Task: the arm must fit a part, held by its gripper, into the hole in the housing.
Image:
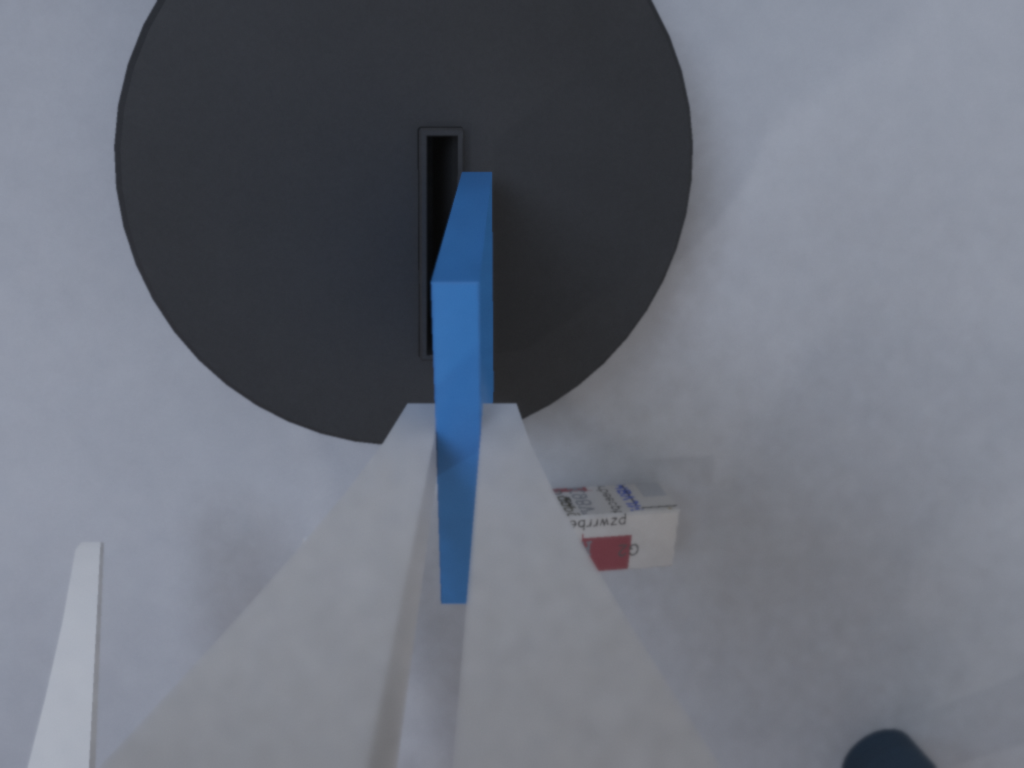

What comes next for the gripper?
Tilt the part's tail end 13° right, pivoting on its tip. Move the part 6 mm left and 6 mm up in the image. Then push it straight in.
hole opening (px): [441, 249]
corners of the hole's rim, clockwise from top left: [426, 135], [458, 135], [456, 353], [426, 355]
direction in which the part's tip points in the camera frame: [0.00, -0.36, 0.93]
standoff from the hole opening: 6 mm
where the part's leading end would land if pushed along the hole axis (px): [472, 275]
